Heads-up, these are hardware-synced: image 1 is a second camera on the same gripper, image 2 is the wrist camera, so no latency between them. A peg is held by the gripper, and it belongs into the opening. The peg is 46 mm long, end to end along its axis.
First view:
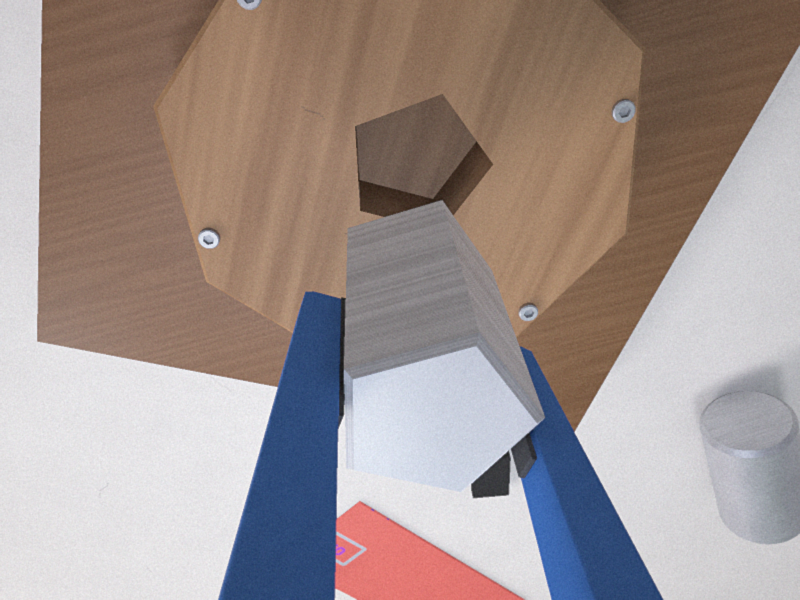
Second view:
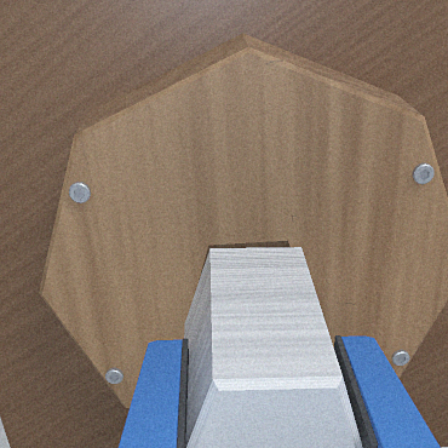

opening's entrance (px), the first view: [418, 167]
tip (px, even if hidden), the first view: [412, 267]
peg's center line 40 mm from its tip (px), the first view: [432, 397]
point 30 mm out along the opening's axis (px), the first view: [431, 224]
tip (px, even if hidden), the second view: [254, 299]
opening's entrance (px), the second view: [250, 290]
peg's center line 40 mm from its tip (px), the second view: [271, 423]
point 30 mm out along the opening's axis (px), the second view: [258, 356]
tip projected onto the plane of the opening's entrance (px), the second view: [247, 249]
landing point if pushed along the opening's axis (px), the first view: [404, 215]

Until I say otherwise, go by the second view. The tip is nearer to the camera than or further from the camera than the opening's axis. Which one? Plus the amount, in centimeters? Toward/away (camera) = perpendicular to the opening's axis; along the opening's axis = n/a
nearer, 1.2 cm

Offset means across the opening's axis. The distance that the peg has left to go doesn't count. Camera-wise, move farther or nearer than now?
Farther

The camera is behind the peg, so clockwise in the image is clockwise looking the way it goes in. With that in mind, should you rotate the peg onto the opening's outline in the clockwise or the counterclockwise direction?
Rotate it in the counterclockwise direction.

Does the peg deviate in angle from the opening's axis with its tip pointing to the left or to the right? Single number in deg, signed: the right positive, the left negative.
0

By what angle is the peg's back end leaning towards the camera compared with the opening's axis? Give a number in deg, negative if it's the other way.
0
